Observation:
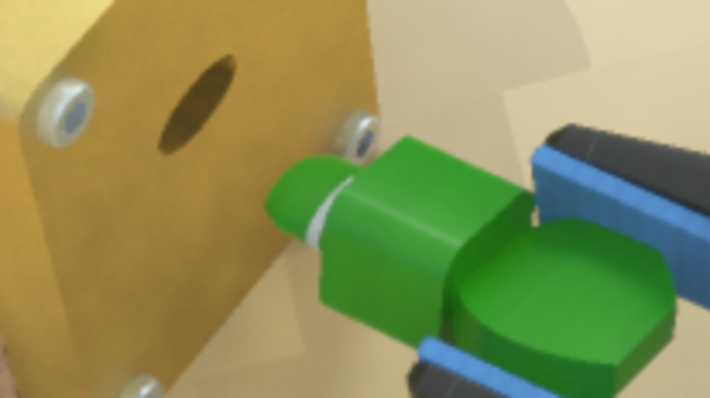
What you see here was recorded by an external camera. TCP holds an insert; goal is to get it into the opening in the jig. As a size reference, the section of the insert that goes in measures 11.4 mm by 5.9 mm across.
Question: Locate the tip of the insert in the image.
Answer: (291, 184)

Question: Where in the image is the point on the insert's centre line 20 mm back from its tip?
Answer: (463, 265)

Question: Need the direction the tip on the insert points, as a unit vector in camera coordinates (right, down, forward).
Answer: [-0.84, -0.38, 0.39]

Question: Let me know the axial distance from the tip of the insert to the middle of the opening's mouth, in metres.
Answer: 0.015

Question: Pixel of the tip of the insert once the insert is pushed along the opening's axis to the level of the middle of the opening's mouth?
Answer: (165, 117)

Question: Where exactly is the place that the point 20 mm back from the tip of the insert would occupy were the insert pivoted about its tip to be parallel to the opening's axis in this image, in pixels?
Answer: (463, 276)

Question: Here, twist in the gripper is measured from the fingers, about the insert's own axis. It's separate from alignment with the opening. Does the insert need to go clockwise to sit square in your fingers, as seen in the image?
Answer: No

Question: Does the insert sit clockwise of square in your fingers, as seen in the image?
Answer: Yes

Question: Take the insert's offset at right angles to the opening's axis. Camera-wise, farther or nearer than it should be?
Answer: Nearer

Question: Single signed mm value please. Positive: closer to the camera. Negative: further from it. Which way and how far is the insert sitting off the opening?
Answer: 5

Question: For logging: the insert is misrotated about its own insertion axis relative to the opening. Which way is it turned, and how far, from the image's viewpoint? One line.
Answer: clockwise 18 degrees

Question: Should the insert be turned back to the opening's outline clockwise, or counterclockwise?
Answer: counterclockwise

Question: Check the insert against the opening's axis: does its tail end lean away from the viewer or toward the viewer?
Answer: Toward

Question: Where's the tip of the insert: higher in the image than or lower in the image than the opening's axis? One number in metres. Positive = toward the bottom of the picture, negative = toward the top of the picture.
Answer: 0.003

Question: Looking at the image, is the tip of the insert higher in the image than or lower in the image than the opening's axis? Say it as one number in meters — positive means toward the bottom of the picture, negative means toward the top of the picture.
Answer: 0.003

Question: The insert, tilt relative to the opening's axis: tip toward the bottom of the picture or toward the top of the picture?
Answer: Down

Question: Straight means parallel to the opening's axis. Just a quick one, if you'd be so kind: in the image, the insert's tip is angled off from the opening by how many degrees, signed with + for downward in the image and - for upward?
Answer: +2°
